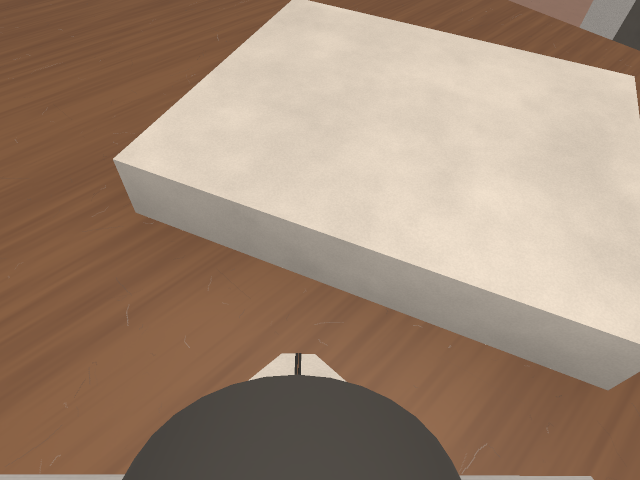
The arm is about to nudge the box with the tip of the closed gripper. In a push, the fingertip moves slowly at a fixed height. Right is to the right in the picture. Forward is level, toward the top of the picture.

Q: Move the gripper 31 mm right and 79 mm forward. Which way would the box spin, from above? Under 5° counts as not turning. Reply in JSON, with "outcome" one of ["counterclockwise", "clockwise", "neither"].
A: {"outcome": "neither"}

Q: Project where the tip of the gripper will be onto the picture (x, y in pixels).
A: (371, 199)
